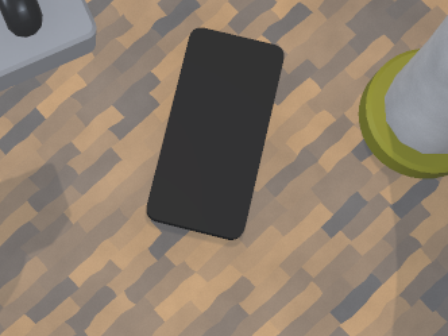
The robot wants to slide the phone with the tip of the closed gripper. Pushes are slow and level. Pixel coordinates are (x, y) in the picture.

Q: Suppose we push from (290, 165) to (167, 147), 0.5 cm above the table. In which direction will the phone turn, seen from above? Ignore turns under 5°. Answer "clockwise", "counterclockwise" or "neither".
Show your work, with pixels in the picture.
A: In the picture, it goes mostly left.
The center of mass is at (215, 132).
The push's line passes below the center of mass.
Pushing left, below the center of mass, turns it clockwise.
Answer: clockwise
